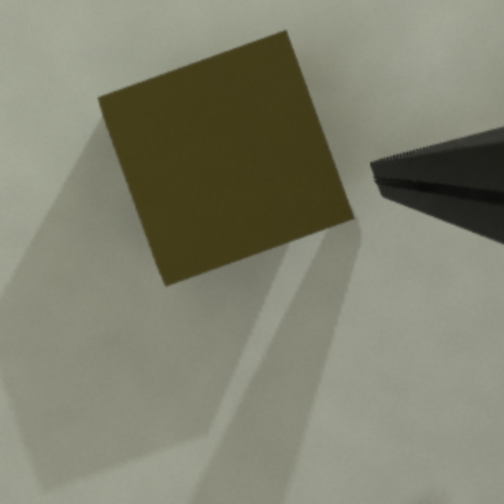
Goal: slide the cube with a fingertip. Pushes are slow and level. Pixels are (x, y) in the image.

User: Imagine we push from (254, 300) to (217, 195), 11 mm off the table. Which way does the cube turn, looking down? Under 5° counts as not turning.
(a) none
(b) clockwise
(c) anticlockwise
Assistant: a
